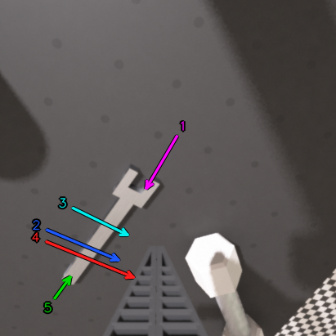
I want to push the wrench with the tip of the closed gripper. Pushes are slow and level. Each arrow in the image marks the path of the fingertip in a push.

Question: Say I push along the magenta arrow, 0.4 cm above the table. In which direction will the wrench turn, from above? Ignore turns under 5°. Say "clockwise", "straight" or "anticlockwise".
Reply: straight
